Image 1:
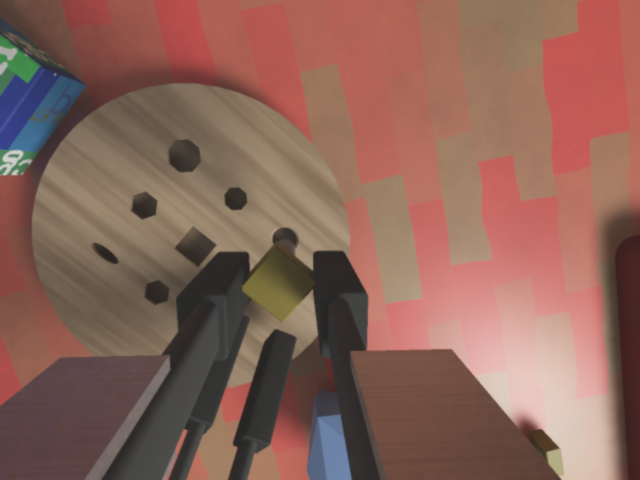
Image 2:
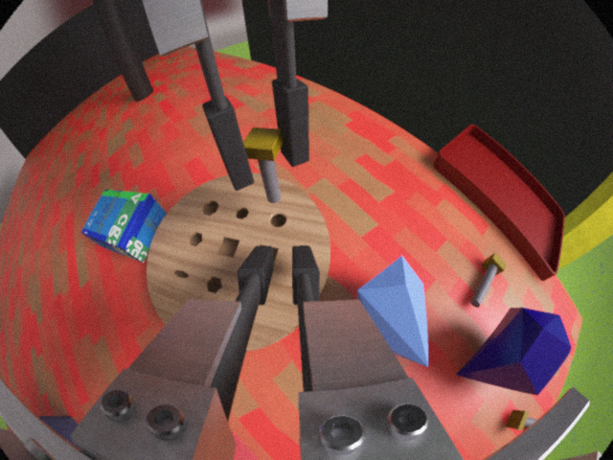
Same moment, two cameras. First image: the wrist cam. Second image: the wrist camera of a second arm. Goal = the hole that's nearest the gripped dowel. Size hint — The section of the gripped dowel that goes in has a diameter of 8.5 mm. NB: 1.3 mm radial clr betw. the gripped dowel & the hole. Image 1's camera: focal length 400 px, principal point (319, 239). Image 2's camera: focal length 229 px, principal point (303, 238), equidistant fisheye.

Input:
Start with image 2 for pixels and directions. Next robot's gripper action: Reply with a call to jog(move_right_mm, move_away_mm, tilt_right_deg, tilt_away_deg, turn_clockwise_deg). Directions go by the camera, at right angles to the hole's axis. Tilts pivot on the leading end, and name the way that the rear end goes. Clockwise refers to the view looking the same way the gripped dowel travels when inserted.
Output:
jog(-0.7, -0.5, 0, 0, 0)
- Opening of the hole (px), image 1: (284, 239)
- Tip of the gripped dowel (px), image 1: (284, 250)
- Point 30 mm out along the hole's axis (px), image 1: (281, 254)
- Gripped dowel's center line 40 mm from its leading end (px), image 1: (279, 279)
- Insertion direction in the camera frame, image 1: [-0.05, -0.18, 0.98]
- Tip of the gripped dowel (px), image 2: (274, 197)
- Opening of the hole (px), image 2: (277, 219)
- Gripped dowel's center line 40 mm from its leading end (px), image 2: (263, 147)
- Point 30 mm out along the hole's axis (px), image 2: (271, 192)
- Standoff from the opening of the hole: 24.0 mm
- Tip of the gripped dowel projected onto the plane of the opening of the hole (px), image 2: (278, 218)
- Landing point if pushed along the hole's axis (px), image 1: (286, 239)
